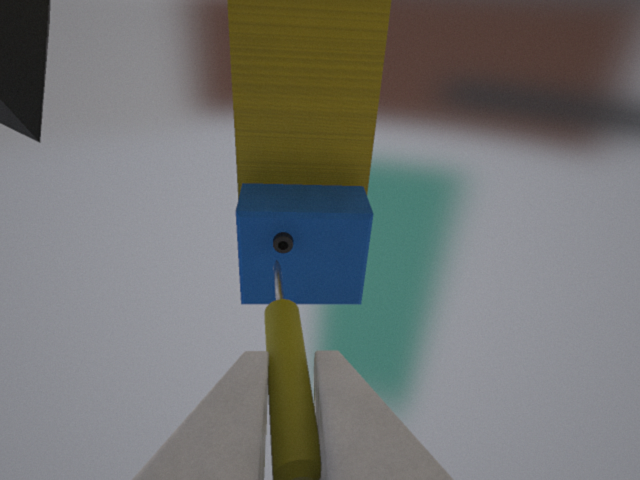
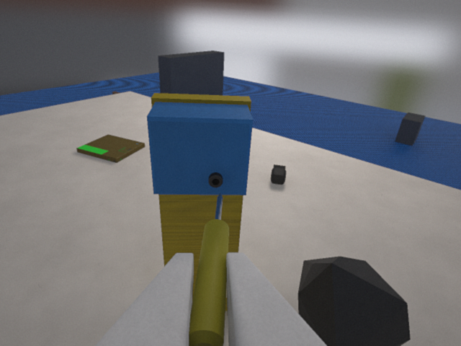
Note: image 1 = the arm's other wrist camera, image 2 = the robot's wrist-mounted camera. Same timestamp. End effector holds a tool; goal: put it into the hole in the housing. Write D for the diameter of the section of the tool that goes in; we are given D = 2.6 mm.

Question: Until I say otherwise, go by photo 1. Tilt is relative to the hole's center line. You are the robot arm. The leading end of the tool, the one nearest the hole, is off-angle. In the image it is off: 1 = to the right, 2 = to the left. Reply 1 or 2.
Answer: 2
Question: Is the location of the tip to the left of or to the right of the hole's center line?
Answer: left
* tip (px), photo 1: (276, 260)
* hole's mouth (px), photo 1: (283, 245)
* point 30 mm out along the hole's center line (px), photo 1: (281, 300)
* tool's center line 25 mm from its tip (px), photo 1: (281, 310)
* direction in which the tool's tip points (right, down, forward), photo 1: [-0.15, -0.52, 0.84]
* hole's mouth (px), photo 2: (215, 181)
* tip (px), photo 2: (220, 193)
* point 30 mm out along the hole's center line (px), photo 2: (217, 219)
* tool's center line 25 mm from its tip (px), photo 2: (216, 227)
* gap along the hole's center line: 9.8 mm
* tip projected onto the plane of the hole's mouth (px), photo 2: (219, 182)
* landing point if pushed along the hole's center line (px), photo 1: (277, 244)
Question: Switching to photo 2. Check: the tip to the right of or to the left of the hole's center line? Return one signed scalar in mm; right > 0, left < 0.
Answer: +2.0
